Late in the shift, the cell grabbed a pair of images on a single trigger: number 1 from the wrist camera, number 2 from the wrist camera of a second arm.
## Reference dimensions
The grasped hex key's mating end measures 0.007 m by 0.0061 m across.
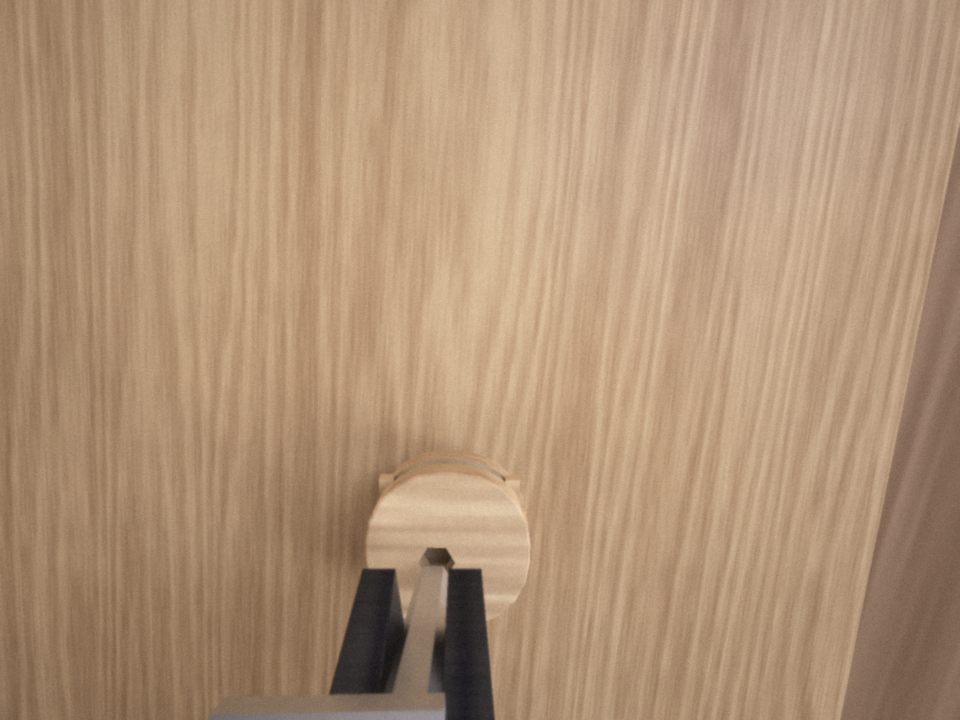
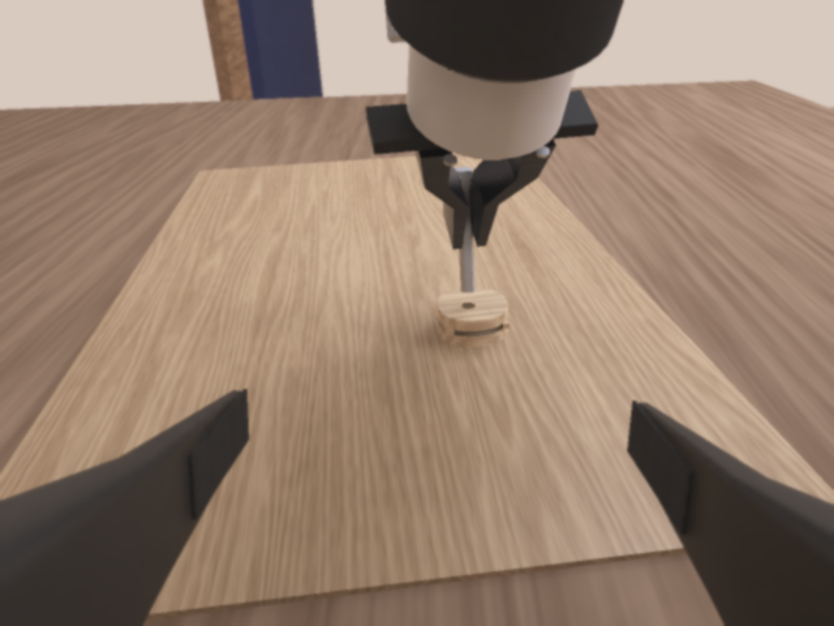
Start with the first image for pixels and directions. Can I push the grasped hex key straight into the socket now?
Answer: No. Swing the grasped hex key's tail end 15 degrees to the far side, pivoting on its tip. Then guide it straight in.
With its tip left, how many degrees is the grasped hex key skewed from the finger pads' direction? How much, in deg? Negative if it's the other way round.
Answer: 2
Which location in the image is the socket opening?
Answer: [436, 562]
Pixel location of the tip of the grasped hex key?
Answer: [434, 582]
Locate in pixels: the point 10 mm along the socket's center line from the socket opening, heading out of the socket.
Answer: [432, 590]
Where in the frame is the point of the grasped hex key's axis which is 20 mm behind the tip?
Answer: [428, 619]
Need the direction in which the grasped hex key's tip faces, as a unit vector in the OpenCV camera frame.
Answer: [-0.03, 0.10, 0.99]
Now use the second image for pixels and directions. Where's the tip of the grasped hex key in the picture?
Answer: [468, 291]
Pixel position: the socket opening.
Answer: [468, 305]
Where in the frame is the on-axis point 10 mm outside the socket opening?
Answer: [468, 286]
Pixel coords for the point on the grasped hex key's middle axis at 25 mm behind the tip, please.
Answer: [465, 237]
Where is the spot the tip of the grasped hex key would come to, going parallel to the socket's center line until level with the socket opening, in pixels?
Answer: [468, 305]
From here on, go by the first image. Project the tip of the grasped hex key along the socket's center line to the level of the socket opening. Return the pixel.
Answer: [437, 562]
